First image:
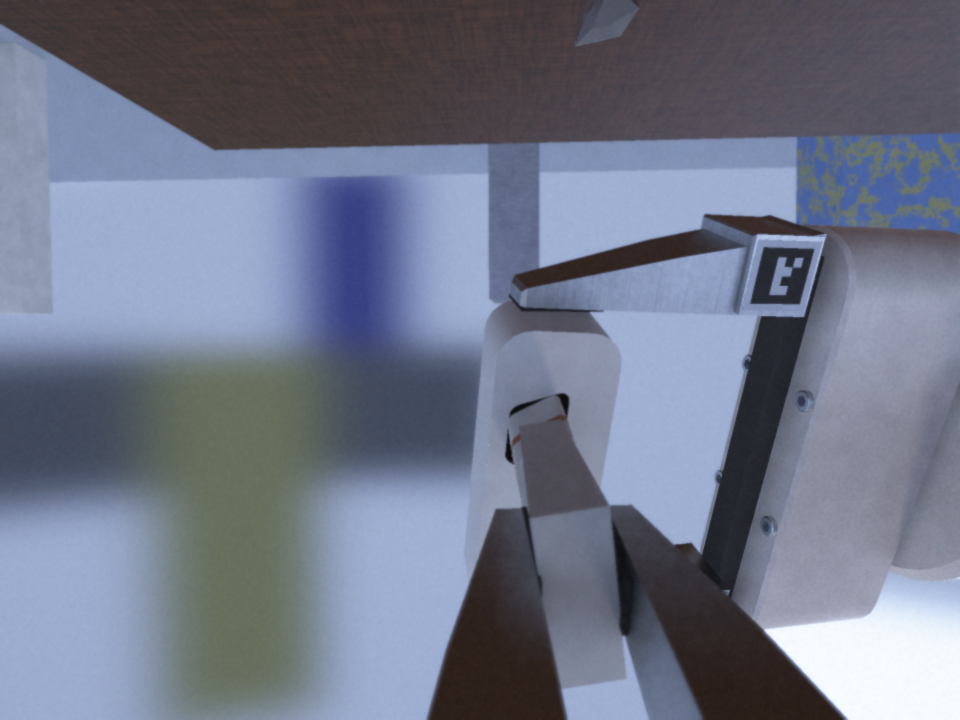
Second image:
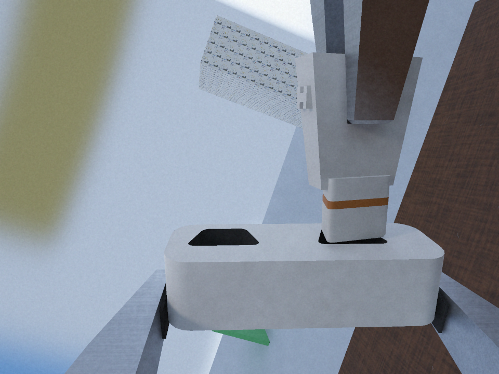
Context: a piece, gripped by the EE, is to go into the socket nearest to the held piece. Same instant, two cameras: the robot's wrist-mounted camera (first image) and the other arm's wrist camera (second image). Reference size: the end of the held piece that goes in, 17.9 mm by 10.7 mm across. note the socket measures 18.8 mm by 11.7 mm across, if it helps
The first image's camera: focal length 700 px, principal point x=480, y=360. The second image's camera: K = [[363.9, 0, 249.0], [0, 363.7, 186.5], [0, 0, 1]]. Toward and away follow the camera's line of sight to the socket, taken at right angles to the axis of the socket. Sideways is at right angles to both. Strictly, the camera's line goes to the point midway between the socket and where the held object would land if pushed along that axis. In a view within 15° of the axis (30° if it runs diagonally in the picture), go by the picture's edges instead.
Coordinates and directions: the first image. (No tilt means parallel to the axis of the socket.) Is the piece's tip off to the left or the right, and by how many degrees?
The right, 3°
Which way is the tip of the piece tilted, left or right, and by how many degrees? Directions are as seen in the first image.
Right, 3 degrees
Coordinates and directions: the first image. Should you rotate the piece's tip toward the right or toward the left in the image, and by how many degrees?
Toward the left, 3°
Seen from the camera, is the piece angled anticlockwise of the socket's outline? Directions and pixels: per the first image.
Yes
